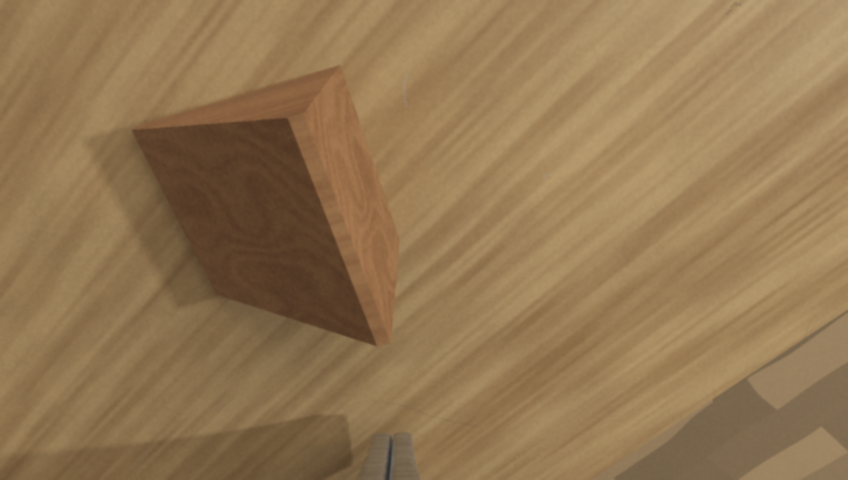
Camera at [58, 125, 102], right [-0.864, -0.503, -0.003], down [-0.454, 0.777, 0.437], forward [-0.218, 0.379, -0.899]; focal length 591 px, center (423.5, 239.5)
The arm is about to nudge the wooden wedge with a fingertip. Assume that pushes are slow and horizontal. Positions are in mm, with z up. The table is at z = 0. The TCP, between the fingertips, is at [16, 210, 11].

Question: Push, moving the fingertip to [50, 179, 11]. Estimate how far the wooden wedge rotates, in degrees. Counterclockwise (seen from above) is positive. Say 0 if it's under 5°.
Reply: 0
